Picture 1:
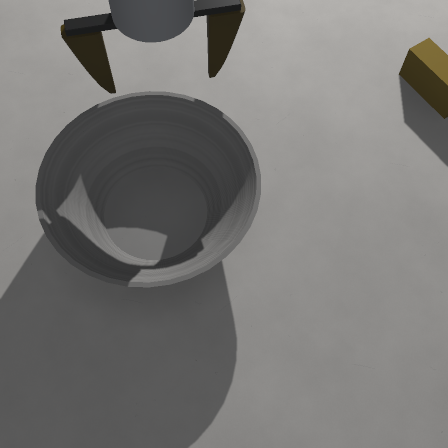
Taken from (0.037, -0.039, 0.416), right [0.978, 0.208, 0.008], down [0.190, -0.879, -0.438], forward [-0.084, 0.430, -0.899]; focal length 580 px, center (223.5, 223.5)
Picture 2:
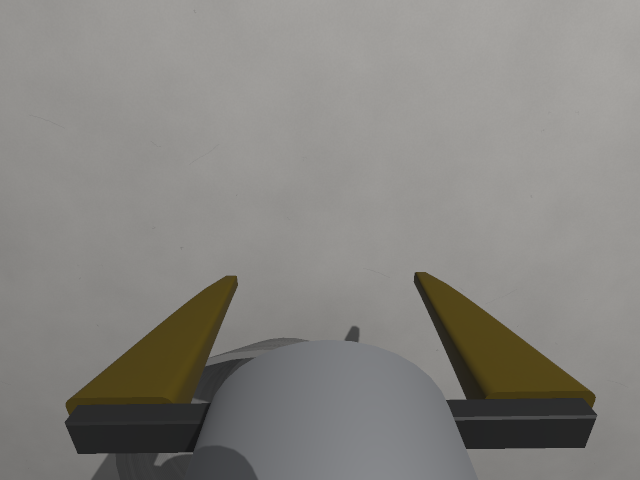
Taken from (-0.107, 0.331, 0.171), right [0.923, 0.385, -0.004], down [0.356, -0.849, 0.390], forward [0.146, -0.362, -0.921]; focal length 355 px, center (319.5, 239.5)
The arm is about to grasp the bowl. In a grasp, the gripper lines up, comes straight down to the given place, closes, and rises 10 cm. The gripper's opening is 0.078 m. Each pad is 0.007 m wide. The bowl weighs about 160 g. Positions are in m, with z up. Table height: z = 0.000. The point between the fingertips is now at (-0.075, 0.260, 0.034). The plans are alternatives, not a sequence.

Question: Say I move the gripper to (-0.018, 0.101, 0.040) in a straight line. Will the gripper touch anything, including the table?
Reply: Yes.

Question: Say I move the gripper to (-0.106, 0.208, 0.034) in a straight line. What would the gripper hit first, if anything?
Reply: The bowl
